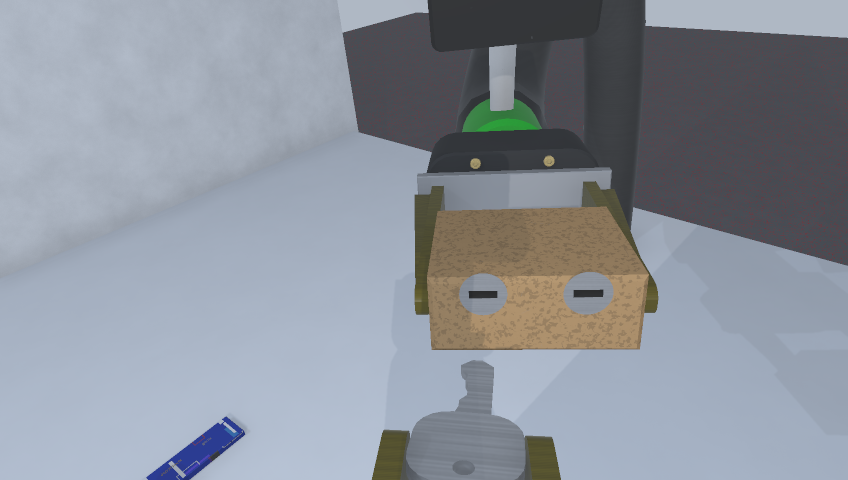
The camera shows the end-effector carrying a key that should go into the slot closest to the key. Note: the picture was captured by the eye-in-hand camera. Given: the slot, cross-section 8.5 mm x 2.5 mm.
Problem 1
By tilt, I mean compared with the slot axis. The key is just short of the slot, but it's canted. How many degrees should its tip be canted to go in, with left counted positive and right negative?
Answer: +4°
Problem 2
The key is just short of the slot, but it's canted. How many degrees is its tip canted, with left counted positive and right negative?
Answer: -4°
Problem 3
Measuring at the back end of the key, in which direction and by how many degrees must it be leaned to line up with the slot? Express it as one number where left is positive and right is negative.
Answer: -4°
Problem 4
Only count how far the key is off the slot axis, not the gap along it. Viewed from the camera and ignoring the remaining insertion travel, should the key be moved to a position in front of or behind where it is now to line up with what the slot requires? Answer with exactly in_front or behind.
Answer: in_front
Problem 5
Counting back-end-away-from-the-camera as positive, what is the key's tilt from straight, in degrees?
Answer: -9 degrees
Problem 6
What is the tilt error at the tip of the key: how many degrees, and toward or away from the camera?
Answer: 9° away from the camera
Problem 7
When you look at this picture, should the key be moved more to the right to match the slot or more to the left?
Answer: right
